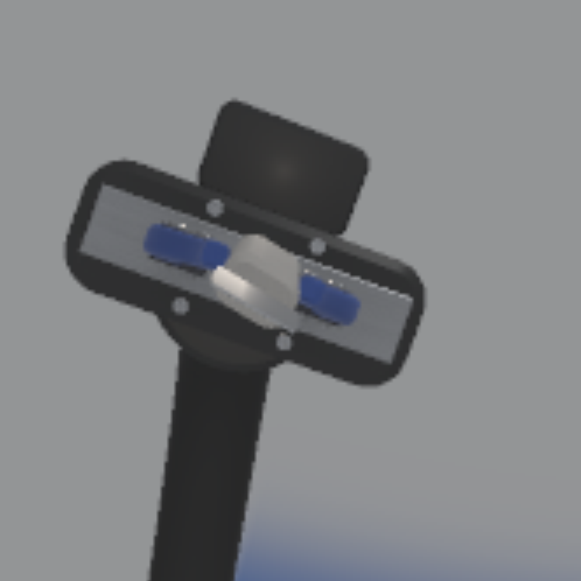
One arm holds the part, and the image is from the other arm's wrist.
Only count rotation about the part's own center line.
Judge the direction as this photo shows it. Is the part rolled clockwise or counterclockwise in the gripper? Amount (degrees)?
11° clockwise

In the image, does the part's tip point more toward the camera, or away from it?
Toward

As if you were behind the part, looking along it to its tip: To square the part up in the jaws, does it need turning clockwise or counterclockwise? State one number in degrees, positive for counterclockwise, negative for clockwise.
-11

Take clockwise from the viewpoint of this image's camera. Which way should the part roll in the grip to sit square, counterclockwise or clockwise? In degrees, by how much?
11° counterclockwise
